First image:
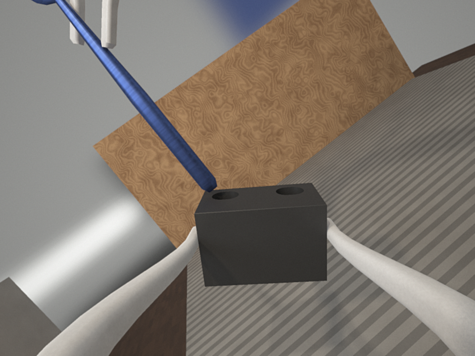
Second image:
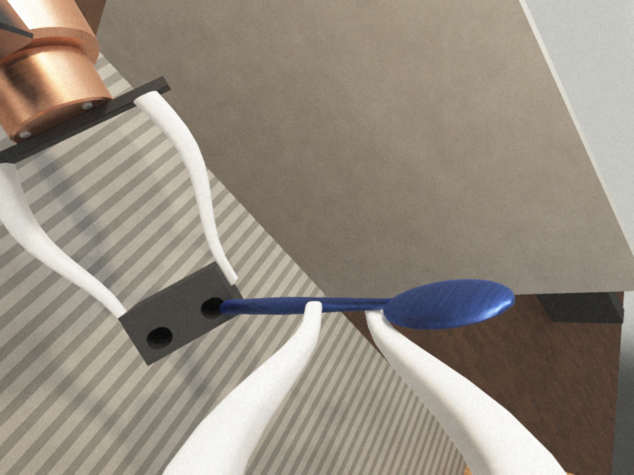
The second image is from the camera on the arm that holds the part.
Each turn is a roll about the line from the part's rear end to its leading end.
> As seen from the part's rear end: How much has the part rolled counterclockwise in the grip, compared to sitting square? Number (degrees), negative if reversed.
27.5

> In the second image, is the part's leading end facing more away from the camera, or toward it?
away
